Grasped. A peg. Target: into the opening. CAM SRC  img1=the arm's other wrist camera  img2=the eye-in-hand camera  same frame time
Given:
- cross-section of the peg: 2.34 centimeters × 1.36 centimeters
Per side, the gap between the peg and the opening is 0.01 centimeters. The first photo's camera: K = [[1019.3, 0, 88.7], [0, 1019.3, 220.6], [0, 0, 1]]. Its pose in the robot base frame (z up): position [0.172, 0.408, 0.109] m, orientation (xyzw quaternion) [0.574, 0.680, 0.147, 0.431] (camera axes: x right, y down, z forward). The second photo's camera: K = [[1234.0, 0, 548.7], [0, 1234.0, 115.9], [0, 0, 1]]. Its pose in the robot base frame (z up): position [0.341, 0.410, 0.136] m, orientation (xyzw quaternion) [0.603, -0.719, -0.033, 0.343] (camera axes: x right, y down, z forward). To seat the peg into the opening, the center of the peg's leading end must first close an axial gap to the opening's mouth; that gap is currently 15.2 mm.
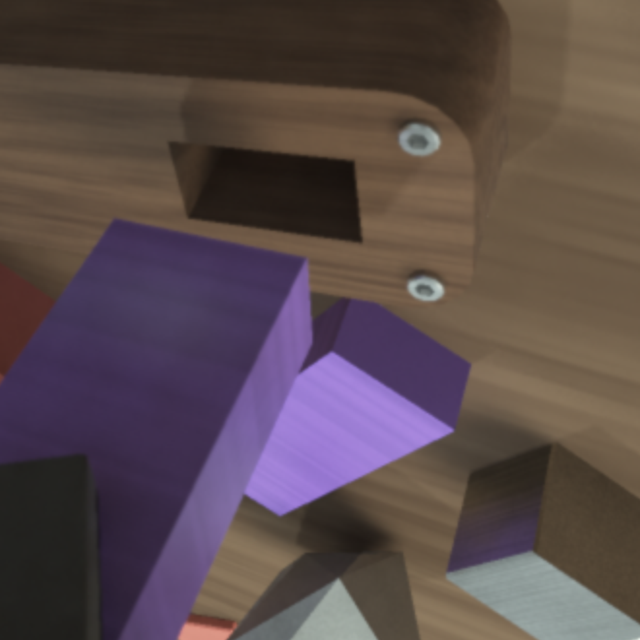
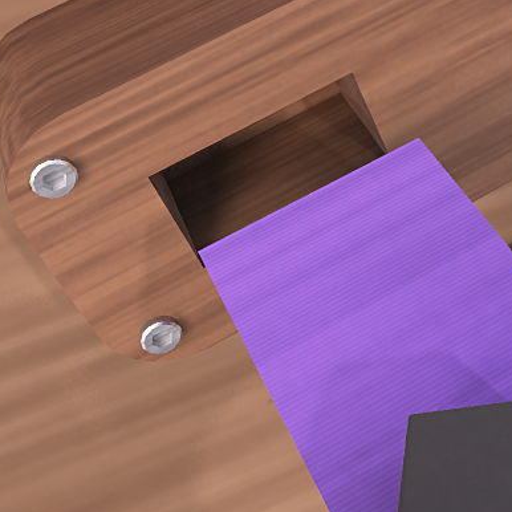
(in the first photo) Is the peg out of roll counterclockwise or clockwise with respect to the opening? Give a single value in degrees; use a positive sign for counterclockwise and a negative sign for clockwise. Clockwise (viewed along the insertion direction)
-2.4

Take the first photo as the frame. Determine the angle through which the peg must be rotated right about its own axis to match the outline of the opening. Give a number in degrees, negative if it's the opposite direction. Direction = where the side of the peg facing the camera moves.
-2.4

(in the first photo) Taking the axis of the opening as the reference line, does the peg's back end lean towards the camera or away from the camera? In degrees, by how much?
2.6° towards

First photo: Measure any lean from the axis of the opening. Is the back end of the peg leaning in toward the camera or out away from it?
toward

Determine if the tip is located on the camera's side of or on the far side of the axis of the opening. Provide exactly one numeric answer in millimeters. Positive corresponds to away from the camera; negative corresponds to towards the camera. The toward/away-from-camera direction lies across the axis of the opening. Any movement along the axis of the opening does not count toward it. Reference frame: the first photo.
0.6

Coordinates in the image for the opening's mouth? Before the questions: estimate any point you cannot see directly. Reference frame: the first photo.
(264, 191)

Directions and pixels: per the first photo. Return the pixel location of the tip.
(212, 279)

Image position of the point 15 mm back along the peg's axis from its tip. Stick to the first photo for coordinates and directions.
(158, 374)

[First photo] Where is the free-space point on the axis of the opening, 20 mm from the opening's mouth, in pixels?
(208, 311)

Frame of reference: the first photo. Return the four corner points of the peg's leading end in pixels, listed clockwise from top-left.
(114, 218), (307, 257), (312, 342), (132, 298)

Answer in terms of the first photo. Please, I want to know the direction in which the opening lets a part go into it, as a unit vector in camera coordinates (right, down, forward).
[0.42, -0.69, 0.59]

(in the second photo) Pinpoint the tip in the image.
(332, 241)

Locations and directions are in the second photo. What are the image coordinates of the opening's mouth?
(277, 171)

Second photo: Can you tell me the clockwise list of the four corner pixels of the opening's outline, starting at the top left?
(147, 177), (352, 72), (394, 166), (203, 268)

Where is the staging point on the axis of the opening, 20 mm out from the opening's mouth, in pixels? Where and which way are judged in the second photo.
(336, 274)

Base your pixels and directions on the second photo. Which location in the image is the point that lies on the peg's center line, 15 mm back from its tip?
(393, 335)

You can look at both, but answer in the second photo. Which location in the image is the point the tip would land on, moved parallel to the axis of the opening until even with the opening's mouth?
(287, 165)

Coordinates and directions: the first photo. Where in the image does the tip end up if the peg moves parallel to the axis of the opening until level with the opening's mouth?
(254, 190)

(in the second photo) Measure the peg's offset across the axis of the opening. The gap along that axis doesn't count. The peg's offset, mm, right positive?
1.3 mm
